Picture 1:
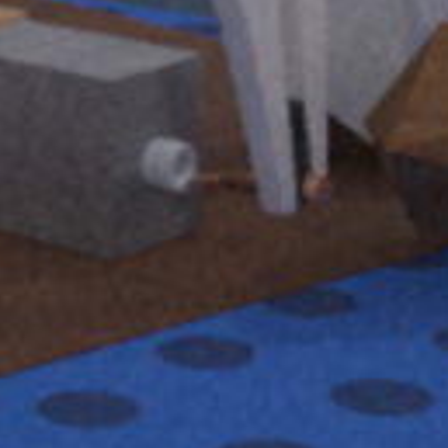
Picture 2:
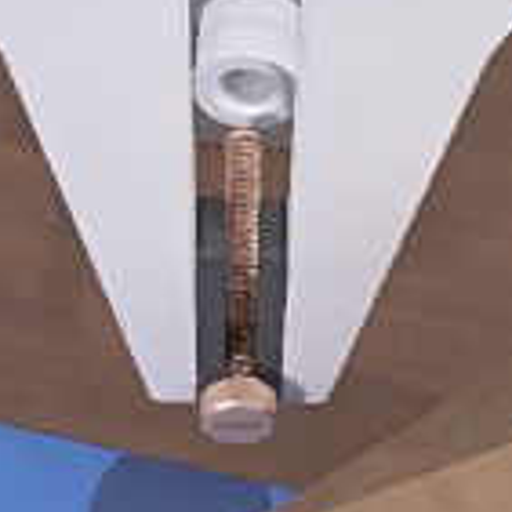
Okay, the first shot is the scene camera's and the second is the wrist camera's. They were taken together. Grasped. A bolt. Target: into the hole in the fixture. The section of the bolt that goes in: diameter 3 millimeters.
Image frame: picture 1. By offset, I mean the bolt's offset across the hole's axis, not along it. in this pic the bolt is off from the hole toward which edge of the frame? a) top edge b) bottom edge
b
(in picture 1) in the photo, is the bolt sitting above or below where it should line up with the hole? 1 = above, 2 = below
2
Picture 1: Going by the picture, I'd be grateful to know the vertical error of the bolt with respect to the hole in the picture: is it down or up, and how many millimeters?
Down, 2 mm
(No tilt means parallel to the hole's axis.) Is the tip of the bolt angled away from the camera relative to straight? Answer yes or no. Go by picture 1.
no
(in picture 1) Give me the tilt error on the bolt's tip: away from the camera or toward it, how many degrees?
Toward the camera, 1.6°
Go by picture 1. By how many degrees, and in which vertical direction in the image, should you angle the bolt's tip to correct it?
8.3° up
